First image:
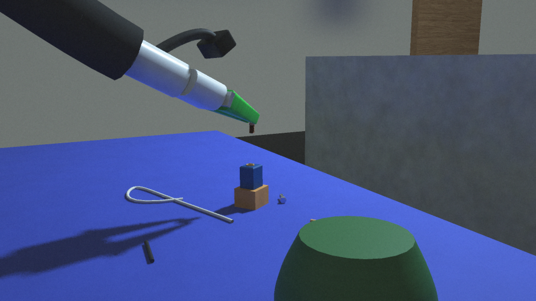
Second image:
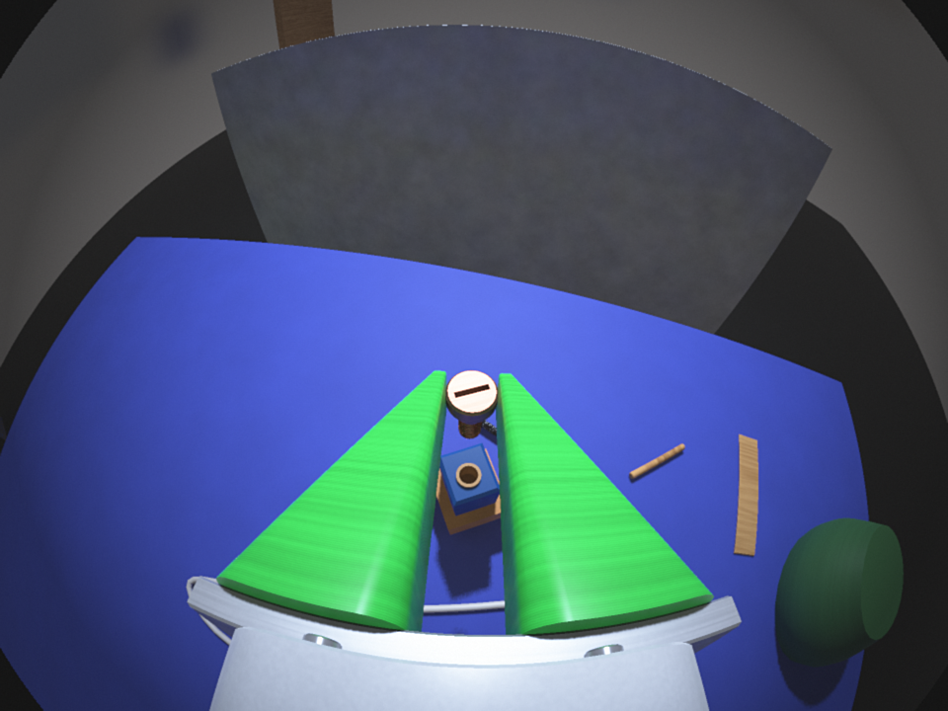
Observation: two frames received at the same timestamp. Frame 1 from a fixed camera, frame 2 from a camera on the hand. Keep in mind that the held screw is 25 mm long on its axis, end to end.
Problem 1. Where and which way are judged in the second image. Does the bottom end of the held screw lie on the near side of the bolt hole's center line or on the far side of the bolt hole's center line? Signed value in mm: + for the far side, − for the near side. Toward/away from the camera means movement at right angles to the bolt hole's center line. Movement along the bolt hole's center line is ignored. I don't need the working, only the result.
4
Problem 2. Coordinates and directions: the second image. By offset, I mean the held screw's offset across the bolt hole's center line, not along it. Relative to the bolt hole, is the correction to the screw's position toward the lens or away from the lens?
Toward the lens
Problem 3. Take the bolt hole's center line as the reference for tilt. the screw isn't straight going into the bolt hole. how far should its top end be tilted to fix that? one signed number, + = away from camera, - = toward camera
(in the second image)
-3°
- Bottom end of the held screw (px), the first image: (251, 133)
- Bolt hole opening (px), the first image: (250, 164)
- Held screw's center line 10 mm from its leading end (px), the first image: (251, 126)
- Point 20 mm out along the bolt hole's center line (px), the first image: (250, 150)
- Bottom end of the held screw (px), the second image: (469, 429)
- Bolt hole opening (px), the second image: (468, 474)
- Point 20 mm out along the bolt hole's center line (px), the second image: (469, 461)
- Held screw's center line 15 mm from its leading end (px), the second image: (471, 408)
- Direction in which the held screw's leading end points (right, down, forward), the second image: [-0.05, 0.59, 0.80]
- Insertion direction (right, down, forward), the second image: [-0.04, 0.55, 0.83]
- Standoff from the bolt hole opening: 45 mm
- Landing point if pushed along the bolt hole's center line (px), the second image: (467, 466)
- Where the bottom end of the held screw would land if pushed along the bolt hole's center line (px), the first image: (252, 163)
